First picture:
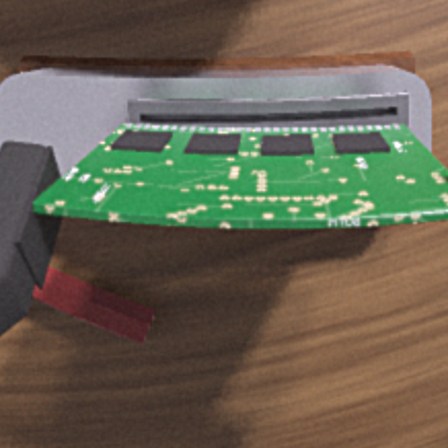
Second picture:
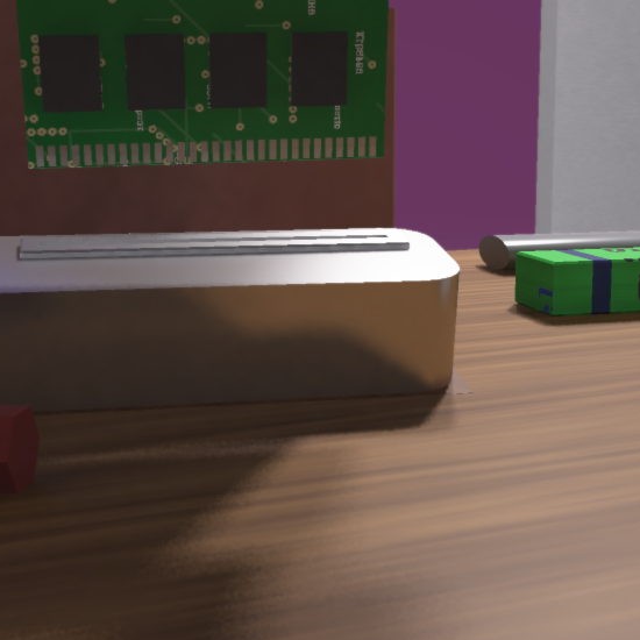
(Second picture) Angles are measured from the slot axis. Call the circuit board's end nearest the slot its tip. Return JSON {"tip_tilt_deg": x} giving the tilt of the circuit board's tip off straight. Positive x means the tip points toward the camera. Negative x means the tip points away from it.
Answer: {"tip_tilt_deg": -3}
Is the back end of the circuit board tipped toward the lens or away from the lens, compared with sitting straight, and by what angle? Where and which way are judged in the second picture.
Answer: Toward the lens, 3°
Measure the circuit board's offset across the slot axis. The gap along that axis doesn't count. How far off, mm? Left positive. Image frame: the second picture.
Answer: 1.5 mm
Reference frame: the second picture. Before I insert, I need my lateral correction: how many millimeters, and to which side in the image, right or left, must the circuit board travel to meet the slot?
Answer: 1.5 mm, right
